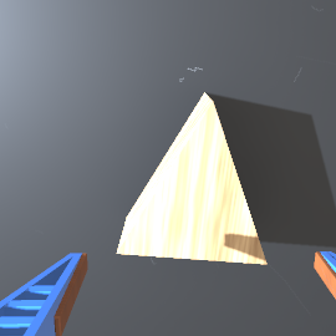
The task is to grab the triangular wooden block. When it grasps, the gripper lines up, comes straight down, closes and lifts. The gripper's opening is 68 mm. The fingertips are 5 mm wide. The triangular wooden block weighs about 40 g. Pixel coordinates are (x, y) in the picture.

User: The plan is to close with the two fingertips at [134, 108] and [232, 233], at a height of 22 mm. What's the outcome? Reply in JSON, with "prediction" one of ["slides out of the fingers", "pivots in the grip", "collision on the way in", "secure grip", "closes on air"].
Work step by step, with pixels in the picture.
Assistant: Way in: a finger hits the triangular wooden block at [234, 252].
Answer: {"prediction": "collision on the way in"}
